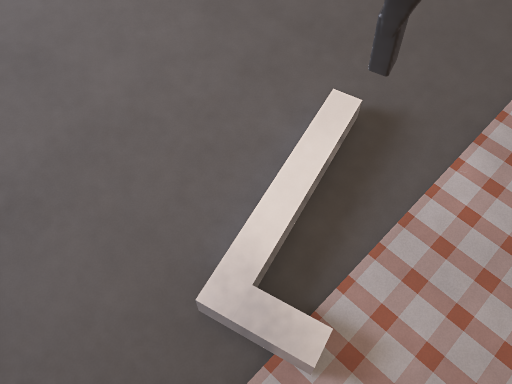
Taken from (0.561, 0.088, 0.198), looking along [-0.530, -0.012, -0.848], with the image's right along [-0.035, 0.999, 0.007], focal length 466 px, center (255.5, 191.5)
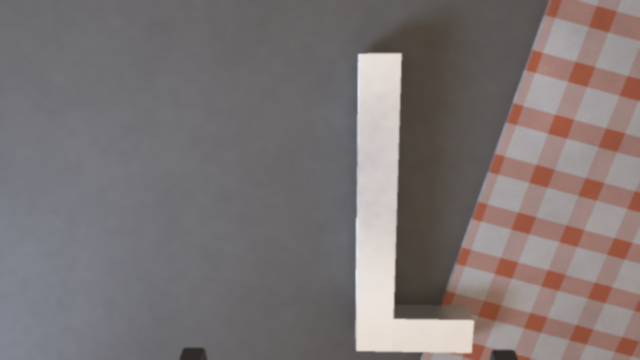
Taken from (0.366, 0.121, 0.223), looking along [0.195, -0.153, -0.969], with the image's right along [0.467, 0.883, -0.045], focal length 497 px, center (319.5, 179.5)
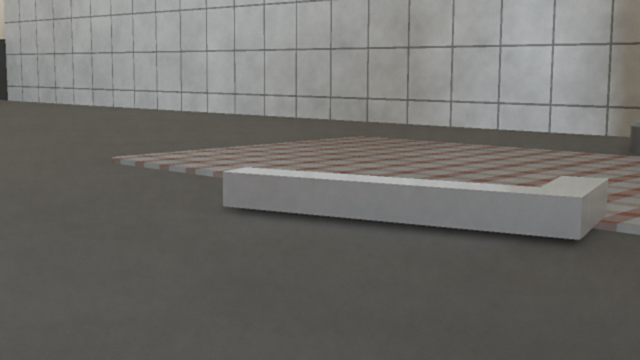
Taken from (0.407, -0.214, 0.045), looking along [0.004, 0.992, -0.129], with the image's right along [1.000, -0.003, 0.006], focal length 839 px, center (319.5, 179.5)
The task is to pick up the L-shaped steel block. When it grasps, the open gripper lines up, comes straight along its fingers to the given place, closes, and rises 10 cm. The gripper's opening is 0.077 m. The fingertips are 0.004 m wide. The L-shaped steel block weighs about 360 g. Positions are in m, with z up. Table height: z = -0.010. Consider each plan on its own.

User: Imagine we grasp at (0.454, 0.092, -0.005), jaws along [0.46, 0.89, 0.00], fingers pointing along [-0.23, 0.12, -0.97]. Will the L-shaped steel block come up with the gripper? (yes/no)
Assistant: yes

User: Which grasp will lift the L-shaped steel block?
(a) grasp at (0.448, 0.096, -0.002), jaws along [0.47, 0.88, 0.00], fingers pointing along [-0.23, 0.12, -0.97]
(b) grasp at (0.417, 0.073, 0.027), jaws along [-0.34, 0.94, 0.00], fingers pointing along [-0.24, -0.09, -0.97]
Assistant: (a)

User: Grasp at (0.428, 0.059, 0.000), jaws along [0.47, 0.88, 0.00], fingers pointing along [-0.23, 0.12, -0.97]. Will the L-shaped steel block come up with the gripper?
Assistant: No.

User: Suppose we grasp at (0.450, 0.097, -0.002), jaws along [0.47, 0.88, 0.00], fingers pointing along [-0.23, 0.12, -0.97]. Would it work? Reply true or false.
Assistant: true

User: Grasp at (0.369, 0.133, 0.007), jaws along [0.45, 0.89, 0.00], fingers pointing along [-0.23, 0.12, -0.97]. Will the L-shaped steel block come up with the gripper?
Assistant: No.

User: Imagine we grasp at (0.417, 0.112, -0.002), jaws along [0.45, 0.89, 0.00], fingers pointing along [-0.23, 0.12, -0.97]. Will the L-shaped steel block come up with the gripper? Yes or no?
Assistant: Yes

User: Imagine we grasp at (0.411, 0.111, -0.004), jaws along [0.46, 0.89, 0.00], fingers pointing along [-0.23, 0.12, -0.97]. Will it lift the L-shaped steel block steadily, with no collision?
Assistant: Yes.

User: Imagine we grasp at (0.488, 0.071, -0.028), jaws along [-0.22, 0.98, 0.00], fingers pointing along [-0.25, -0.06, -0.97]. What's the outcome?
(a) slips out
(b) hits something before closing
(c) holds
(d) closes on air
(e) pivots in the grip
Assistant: b

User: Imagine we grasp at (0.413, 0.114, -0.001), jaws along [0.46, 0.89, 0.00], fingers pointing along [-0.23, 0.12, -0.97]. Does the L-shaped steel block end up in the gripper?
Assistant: Yes
